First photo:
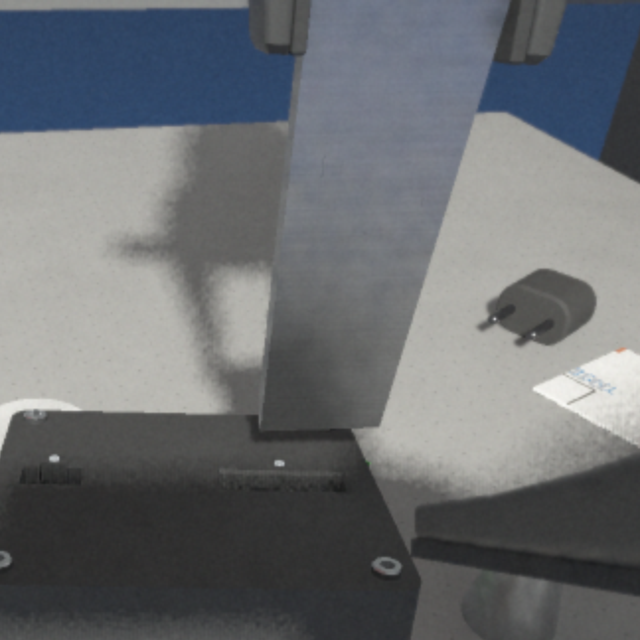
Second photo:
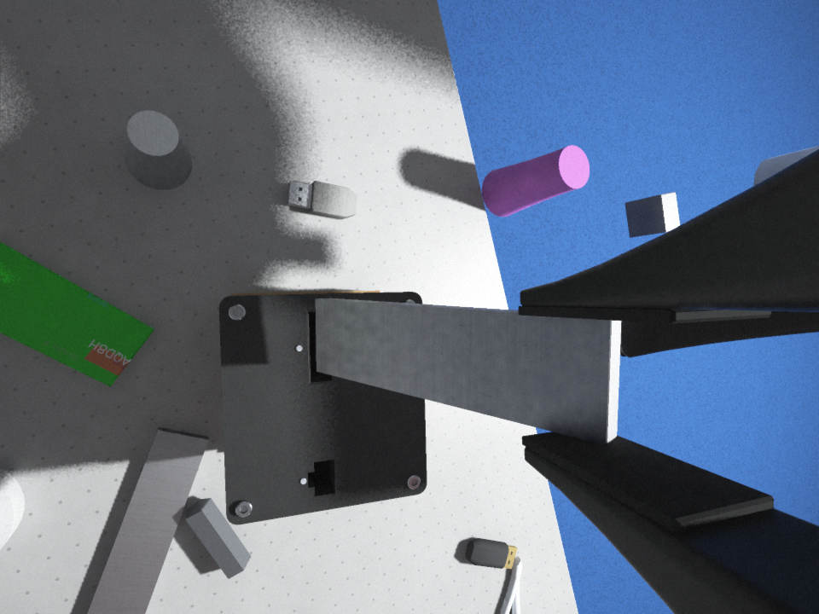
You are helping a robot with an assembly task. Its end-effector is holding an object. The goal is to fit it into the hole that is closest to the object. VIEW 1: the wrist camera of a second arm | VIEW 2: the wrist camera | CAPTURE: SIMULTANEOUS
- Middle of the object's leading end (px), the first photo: (317, 417)
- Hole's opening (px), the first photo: (283, 480)
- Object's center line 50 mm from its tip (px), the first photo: (358, 218)
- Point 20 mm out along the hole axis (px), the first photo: (293, 387)
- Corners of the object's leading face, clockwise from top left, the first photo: (257, 407), (375, 404), (379, 428), (259, 431)
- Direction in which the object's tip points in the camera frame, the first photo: [0.01, 0.53, 0.85]
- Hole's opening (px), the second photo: (320, 347)
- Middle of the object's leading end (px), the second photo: (323, 334)
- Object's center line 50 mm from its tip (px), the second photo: (449, 354)
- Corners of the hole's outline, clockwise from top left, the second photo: (308, 312), (330, 311), (332, 381), (310, 382)
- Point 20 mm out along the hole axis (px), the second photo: (327, 353)
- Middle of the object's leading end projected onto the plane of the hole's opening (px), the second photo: (318, 331)
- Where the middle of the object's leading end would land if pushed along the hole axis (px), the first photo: (310, 480)

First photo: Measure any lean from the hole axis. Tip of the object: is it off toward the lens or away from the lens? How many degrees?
Away from the lens, 30.5°

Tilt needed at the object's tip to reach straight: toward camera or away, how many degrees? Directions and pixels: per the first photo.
Toward, 30.5°

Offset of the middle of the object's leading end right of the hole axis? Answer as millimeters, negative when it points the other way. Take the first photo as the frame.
+5.2

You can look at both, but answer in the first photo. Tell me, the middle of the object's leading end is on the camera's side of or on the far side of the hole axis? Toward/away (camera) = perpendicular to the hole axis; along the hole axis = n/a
Far side

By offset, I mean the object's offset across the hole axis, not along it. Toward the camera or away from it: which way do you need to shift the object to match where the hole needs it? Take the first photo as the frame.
Toward
